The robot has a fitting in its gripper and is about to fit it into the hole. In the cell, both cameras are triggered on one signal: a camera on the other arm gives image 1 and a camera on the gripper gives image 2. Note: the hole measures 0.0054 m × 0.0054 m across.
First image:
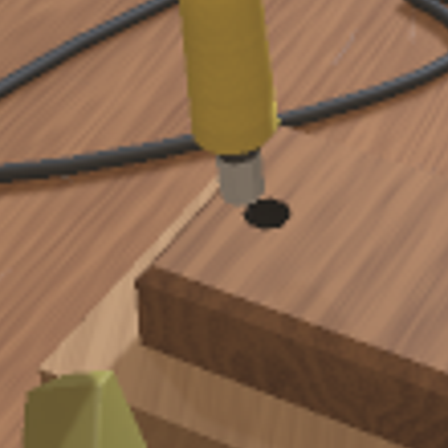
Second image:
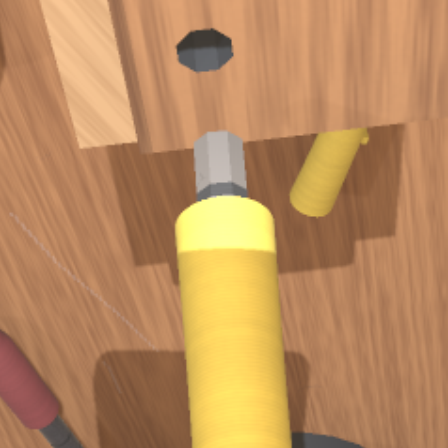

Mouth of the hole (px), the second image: [204, 50]
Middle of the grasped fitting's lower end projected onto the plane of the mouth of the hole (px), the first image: [244, 243]
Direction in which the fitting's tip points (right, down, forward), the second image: [-0.07, -0.81, 0.58]
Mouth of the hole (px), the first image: [267, 213]
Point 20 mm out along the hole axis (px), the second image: [219, 205]
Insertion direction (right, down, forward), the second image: [-0.08, -0.76, 0.64]
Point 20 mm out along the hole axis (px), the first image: [263, 72]
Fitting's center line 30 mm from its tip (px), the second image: [240, 427]
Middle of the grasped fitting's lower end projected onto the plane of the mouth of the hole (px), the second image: [212, 92]
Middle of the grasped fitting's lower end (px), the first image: [242, 191]
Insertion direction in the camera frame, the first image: [-0.03, 0.86, 0.51]
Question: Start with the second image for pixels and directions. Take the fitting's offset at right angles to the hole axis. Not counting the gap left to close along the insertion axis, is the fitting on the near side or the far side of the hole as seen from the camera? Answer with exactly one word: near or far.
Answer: far
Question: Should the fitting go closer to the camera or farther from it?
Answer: Closer
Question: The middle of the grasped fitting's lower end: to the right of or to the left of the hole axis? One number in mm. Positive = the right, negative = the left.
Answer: 0
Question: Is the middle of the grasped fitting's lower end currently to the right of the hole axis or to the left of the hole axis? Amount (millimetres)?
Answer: 0 mm
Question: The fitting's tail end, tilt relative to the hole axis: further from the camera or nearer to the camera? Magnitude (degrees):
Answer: Further, 5 deg
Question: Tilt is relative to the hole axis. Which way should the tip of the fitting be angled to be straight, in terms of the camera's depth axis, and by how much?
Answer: Away from the camera, 5°
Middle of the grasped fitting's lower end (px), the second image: [218, 146]
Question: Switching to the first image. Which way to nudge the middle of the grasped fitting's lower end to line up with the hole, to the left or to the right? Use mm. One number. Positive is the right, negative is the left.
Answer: +3
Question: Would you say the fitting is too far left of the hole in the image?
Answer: Yes
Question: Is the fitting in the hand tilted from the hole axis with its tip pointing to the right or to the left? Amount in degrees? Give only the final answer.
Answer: Right, 3 deg
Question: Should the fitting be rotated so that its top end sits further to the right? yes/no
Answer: yes
